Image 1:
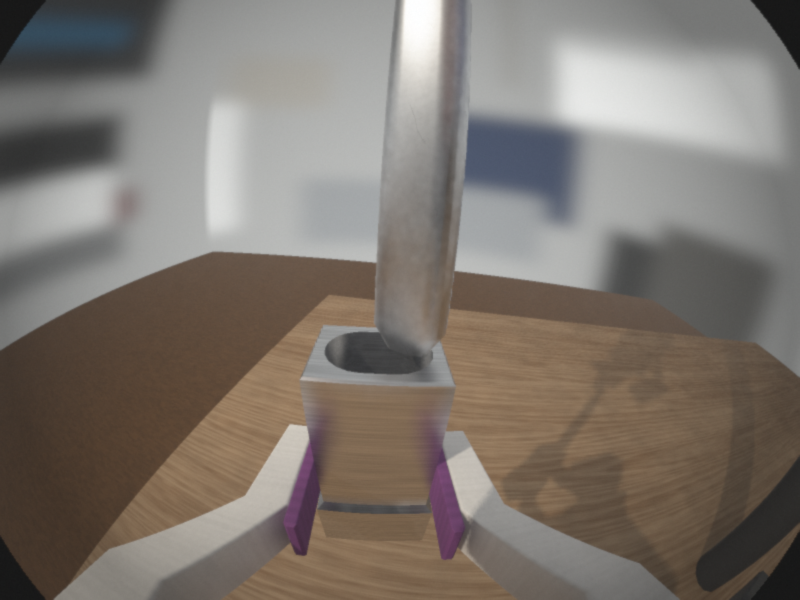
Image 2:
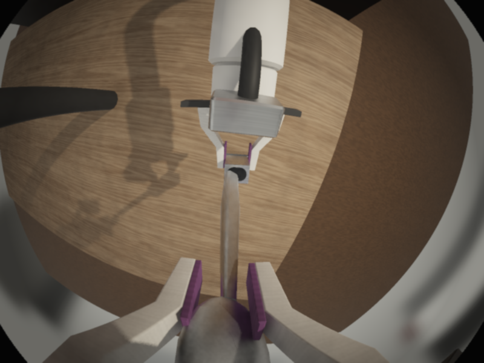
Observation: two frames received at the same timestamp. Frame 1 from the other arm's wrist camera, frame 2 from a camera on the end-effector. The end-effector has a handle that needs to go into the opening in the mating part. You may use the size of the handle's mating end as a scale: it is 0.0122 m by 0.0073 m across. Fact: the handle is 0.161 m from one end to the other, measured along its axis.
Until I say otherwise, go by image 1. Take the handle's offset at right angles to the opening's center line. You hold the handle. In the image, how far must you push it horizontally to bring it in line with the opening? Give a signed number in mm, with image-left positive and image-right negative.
+5 mm

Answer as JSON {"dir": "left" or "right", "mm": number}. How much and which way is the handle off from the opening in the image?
{"dir": "right", "mm": 5}

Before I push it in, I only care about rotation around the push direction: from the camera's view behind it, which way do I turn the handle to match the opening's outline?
Counterclockwise

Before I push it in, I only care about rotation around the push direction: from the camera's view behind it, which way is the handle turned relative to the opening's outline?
Clockwise

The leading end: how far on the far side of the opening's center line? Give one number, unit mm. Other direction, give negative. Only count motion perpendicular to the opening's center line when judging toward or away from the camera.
0

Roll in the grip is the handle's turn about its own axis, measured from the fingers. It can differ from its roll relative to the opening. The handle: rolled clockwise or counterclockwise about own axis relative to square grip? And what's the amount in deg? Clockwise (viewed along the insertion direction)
28° clockwise
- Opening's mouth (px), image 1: (378, 350)
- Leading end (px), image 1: (407, 347)
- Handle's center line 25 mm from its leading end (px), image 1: (420, 192)
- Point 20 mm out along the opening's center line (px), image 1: (384, 229)
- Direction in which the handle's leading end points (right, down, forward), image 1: [-0.06, 0.93, 0.36]
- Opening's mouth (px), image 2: (236, 174)
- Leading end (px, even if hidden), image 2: (231, 174)
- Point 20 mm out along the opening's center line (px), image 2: (237, 182)
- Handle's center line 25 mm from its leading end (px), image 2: (231, 184)
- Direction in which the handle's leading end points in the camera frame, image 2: [-0.04, -0.37, 0.93]
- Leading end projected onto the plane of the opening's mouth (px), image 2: (231, 173)
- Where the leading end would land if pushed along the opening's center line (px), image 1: (407, 351)

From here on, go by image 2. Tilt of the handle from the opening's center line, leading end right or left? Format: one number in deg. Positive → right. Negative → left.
0
